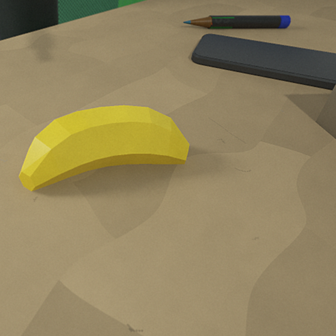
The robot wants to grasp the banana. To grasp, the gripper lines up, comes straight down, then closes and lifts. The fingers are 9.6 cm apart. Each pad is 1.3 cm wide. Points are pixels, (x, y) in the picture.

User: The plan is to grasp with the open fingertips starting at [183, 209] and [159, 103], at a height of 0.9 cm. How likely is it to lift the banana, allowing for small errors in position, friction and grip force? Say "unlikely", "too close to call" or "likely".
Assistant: likely
